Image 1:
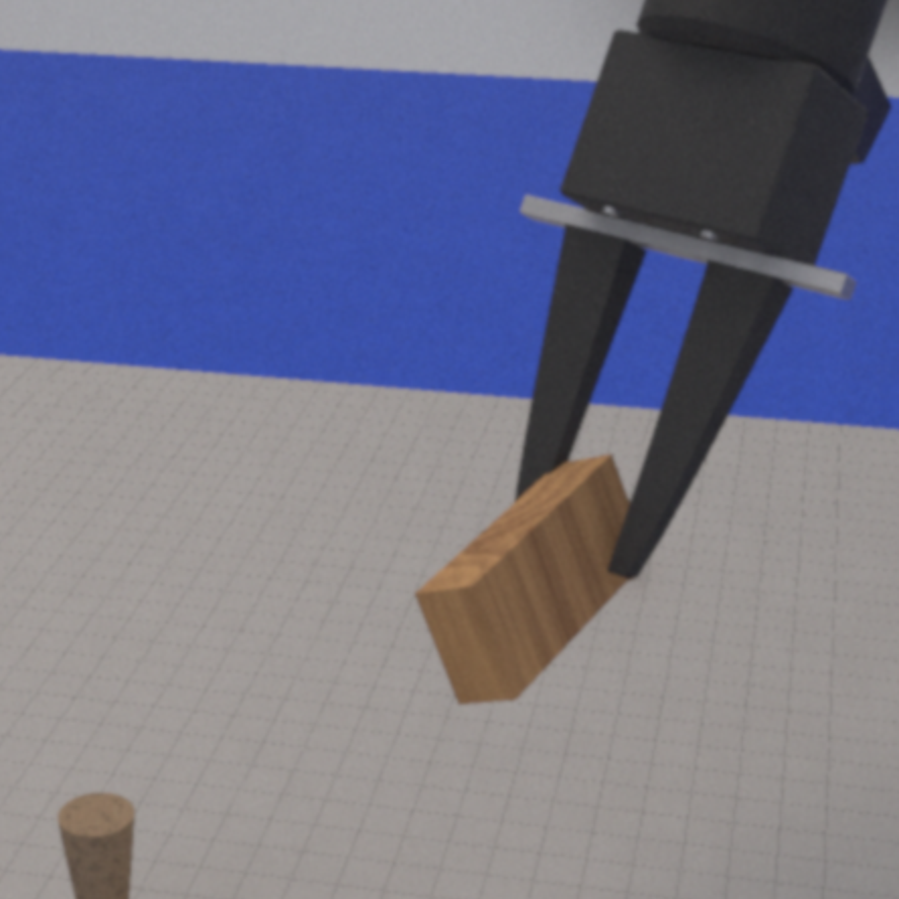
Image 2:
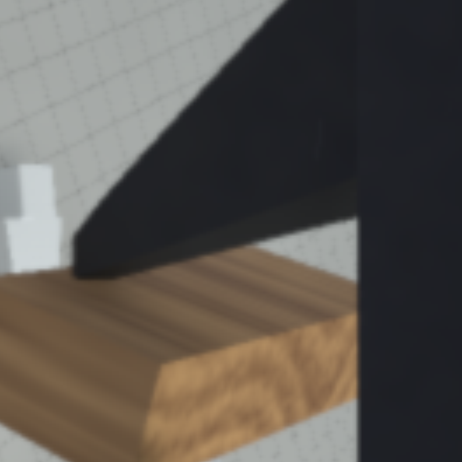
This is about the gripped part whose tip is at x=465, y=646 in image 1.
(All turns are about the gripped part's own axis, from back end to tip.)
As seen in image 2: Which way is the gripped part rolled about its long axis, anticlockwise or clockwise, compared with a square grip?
Clockwise
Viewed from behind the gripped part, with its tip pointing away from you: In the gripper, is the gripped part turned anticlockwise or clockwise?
Clockwise
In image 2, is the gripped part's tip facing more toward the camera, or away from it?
Away
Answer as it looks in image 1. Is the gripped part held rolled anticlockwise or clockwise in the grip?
Anticlockwise
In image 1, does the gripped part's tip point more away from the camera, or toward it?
Toward
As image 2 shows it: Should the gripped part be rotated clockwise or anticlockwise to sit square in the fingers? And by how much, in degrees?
23° anticlockwise
